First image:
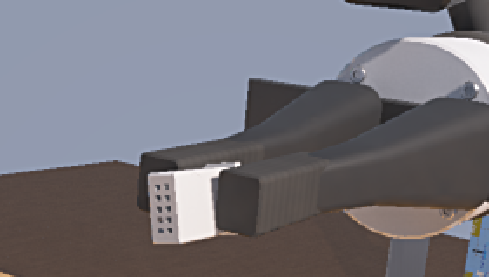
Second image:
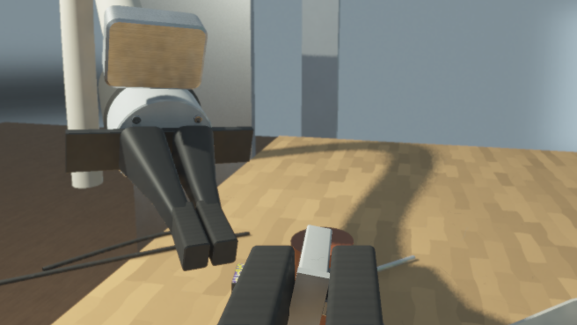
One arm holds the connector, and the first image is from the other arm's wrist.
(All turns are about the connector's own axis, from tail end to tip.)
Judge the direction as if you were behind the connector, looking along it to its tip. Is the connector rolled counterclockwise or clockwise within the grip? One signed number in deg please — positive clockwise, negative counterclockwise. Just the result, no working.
12.2
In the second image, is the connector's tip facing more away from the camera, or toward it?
away
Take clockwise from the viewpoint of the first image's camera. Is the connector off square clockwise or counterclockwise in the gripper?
counterclockwise
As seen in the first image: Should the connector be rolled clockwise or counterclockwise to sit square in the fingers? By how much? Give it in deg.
clockwise, 12.2°
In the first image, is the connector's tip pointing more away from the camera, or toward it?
toward
